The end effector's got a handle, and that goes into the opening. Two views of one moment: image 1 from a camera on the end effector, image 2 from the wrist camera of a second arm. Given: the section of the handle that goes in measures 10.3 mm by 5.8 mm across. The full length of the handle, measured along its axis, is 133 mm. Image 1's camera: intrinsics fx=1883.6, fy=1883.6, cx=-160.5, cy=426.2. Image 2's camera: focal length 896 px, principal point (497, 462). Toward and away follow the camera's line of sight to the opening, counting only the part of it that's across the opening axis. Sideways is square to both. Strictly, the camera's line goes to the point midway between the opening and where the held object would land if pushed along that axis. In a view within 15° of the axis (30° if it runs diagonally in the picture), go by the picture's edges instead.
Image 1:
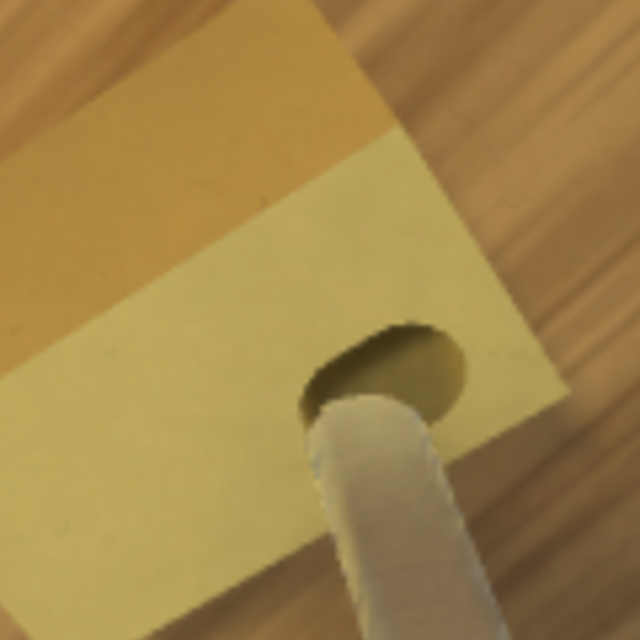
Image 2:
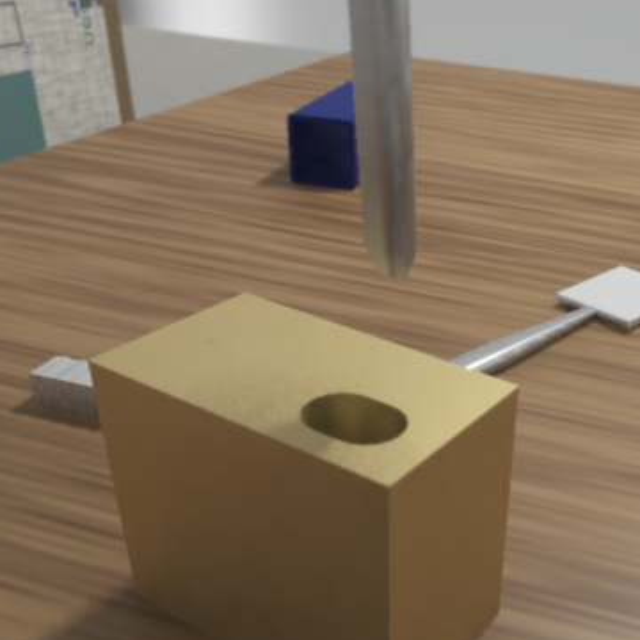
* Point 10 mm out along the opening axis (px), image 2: (352, 359)
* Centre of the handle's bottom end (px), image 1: (356, 412)
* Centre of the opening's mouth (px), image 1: (382, 391)
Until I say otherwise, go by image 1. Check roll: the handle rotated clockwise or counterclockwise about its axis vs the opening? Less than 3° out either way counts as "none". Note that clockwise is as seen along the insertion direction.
Clockwise
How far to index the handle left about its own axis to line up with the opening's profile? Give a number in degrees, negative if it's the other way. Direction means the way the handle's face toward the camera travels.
23
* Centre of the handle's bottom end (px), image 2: (391, 271)
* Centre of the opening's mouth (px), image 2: (354, 417)
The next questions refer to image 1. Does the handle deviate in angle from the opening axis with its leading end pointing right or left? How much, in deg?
Right, 4°
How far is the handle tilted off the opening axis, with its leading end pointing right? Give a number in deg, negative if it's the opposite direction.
4
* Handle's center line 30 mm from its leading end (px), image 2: (380, 57)
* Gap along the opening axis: 19.5 mm
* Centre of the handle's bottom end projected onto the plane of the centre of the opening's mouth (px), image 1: (309, 316)
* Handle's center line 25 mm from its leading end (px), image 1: (413, 576)
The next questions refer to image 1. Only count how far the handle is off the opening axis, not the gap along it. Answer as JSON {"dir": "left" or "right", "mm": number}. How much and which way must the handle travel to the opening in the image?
{"dir": "right", "mm": 3.1}
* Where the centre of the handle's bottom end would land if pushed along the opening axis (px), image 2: (391, 384)
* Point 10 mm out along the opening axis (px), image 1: (408, 441)
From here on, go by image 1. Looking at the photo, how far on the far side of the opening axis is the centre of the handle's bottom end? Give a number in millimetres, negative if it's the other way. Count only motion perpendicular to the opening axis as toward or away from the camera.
-11.7
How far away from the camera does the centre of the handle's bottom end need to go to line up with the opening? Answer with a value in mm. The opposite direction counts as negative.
11.7
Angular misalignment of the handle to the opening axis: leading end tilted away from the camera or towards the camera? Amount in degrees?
0°
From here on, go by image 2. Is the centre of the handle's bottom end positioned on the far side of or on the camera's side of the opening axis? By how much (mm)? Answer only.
Far side, 10.5 mm
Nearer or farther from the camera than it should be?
farther
